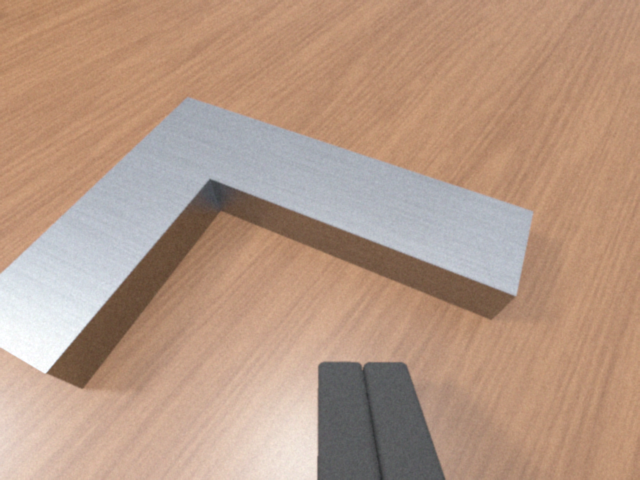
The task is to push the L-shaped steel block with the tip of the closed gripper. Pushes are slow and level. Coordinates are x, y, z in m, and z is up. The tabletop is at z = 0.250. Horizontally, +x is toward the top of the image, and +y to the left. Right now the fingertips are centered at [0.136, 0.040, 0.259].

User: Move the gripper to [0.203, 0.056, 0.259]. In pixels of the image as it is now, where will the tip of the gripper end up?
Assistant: [299, 171]

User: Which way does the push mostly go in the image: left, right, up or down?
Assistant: up

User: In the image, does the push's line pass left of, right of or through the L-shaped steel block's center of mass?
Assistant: Right of it

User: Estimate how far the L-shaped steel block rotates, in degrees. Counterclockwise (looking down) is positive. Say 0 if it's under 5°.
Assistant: 25

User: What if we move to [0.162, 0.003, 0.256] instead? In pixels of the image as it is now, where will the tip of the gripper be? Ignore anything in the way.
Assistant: [490, 288]
